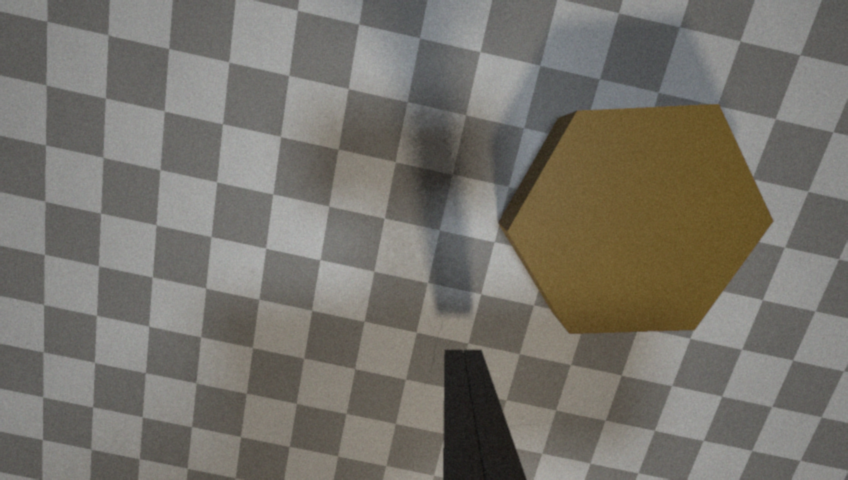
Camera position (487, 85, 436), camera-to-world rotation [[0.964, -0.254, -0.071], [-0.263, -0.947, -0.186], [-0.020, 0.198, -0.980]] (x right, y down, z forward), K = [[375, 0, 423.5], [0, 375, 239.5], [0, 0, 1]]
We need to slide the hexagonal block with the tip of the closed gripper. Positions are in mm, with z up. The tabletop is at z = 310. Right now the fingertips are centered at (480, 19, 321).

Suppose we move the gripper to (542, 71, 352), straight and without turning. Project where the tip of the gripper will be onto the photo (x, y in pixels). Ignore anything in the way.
(694, 156)

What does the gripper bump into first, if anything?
Nothing
